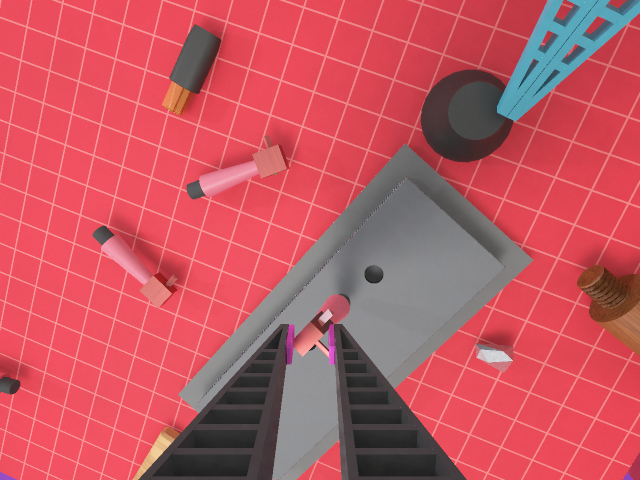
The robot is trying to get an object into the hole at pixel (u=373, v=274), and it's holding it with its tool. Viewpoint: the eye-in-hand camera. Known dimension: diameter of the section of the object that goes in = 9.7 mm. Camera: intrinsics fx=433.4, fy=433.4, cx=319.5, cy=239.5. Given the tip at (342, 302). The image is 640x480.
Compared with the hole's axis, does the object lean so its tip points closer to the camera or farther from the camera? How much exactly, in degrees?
farther, 1 deg
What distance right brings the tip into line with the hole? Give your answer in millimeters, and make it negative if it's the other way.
13.6
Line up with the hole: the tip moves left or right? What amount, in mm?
right, 13.6 mm
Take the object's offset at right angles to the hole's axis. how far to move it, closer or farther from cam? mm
closer, 17.0 mm
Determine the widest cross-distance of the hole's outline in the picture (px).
19 px
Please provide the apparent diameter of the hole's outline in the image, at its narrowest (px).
18 px
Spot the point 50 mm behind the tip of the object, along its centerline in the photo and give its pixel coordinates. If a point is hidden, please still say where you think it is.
(313, 332)
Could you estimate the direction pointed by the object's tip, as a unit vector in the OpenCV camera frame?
[0.30, -0.12, 0.95]
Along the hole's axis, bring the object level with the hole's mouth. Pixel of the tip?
(343, 297)
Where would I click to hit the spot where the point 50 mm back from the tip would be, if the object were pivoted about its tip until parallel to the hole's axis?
(330, 339)
